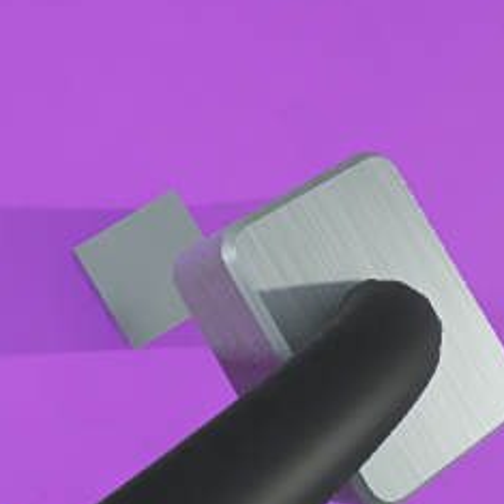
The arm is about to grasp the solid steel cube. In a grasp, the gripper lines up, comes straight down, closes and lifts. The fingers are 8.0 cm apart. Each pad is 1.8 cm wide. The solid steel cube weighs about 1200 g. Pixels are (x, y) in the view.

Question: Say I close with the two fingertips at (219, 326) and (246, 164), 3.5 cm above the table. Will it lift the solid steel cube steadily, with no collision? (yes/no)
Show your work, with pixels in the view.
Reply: Way in: clear.
The fingers overlap it by 1.9 cm from their tips.
They meet a corner or a slope.
That's too steep for friction to hold.
Answer: no
